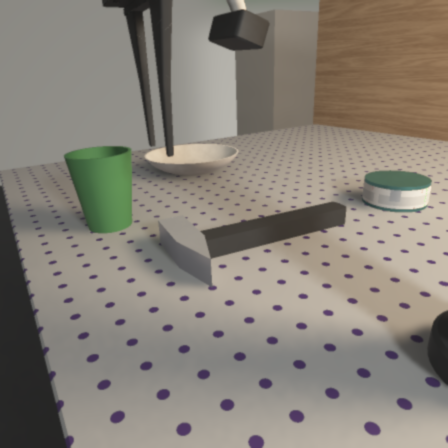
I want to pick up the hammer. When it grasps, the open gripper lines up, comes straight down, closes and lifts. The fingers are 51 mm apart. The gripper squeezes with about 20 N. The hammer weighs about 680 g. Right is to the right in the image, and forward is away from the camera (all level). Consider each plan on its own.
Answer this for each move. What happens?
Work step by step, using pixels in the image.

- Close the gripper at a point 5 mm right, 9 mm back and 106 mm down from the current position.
Open fingertips: (167, 245) and (183, 265)
Their height above the table: 8 mm
Way in: a finger hits the hammer at (166, 225).
Answer: A finger hits the hammer on the way in.

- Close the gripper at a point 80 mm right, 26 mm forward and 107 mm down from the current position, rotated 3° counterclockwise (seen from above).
Open fingertips: (233, 231) and (258, 247)
Their height above the table: 7 mm
Way in: clear.
The fingers overlap it by 15 mm from their tips.
Width at the pads: 26 mm
Once gripped, the pads press on it about 5° from head-on.
Weight: about 680 g
Center of mass: (195, 242), 58 mm horizontally from the middle of where it's gripped
That's more twist than the pads can resist.
Answer: It swings in the fingers, since they grip too far from its center of mass.
